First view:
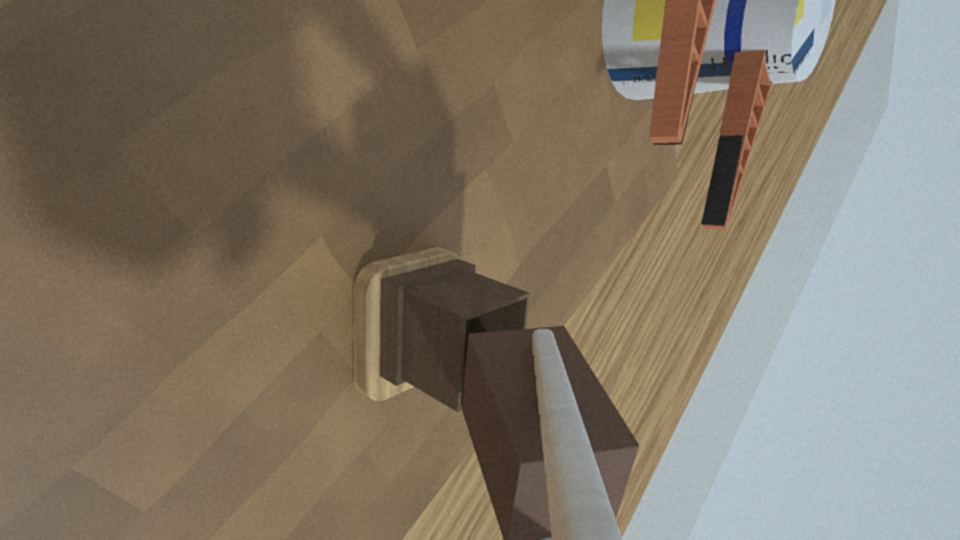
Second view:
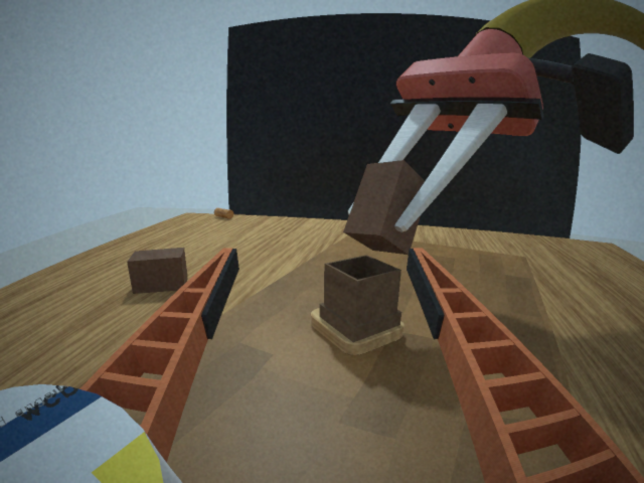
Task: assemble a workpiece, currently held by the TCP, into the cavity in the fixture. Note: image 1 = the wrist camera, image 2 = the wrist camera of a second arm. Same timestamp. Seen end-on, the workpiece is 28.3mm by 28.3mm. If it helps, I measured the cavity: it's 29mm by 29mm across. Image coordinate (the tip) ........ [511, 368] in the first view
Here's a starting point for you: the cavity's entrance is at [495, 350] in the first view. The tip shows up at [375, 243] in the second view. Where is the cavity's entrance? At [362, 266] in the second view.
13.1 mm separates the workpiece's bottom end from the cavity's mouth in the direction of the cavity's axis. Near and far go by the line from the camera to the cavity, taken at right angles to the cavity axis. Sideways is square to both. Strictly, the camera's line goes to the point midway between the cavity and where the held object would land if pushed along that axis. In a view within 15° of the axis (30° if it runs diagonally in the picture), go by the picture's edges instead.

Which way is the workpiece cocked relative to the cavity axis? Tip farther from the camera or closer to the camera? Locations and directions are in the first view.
farther
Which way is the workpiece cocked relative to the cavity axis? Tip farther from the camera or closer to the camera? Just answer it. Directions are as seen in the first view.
farther
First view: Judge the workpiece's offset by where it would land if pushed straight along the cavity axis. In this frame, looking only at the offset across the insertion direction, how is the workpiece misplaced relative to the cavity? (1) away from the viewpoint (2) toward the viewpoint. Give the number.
2
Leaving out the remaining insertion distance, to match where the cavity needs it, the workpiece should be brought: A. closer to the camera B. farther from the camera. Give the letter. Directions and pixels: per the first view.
B
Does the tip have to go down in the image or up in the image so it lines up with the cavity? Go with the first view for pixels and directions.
up
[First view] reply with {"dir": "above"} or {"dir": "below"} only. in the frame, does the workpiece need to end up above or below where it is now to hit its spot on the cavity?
{"dir": "above"}
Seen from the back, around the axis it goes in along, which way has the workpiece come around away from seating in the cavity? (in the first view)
Counterclockwise
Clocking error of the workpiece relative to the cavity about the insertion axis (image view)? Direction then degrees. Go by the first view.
CCW 5 deg
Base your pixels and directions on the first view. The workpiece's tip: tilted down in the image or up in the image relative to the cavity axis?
up
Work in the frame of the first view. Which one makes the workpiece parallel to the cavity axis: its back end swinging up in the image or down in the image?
up
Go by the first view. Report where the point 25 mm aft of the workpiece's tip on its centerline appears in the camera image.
[540, 430]
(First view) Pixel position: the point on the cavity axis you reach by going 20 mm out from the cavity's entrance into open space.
[545, 374]
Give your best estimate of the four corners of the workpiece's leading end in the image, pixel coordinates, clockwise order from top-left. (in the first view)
[468, 333], [563, 325], [549, 398], [461, 409]
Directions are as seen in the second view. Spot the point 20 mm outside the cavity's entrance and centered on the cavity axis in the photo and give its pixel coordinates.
[363, 232]
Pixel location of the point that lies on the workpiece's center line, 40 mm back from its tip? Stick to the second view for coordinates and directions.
[395, 182]
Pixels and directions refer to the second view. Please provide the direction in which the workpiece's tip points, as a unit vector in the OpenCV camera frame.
[-0.34, 0.92, -0.17]
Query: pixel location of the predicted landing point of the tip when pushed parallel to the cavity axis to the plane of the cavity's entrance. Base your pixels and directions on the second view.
[374, 265]
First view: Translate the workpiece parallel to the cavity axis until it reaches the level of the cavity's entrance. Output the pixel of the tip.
[479, 352]
